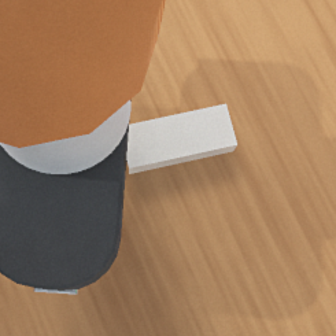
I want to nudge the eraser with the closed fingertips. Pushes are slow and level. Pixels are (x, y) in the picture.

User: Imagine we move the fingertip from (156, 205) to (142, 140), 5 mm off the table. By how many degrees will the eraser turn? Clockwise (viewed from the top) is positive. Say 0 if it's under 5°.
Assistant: 42
